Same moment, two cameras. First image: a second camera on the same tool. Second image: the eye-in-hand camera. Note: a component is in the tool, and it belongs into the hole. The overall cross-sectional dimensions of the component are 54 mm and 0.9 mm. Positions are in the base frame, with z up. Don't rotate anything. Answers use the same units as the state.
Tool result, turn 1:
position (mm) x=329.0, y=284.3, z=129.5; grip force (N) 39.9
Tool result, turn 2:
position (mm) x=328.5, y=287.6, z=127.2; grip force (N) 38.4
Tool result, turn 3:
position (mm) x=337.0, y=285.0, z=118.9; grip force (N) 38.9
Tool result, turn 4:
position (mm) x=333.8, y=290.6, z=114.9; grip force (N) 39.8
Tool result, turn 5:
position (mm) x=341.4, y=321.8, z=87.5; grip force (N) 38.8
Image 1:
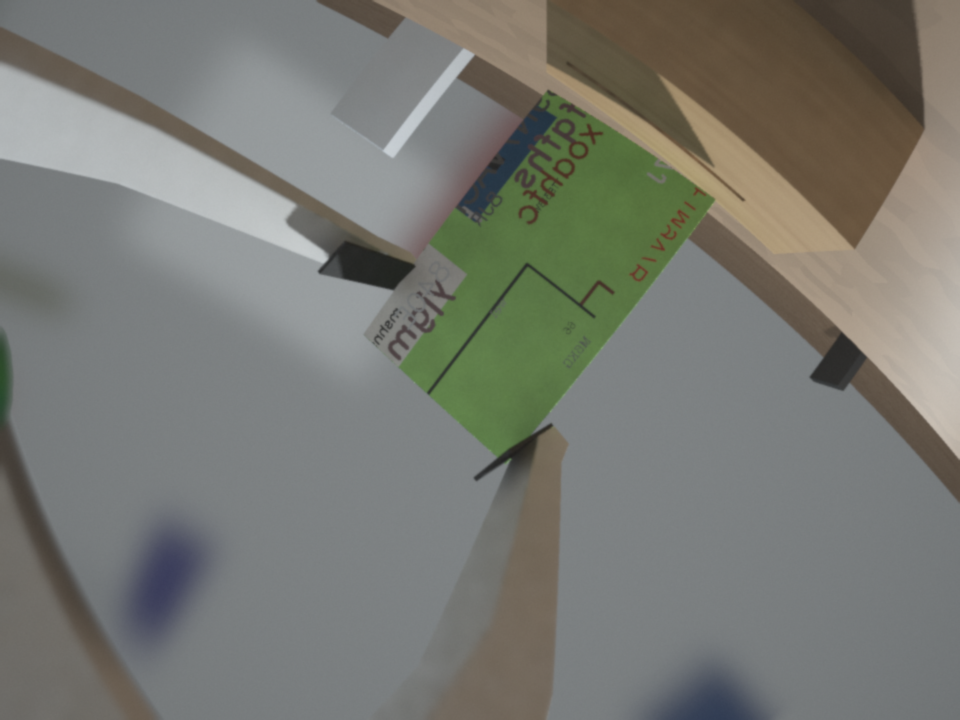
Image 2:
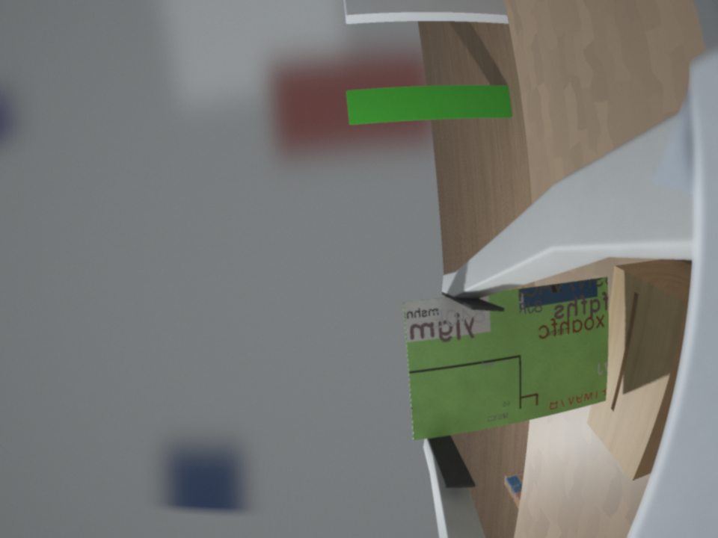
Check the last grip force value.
38.8 N

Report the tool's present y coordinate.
321.8 mm

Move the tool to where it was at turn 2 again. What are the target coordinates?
x=328.5, y=287.6, z=127.2

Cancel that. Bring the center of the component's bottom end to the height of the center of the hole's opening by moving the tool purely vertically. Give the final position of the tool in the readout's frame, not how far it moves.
x=341.4, y=321.8, z=83.1

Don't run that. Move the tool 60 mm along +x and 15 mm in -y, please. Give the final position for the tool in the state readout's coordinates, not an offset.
x=401.4, y=306.8, z=87.5
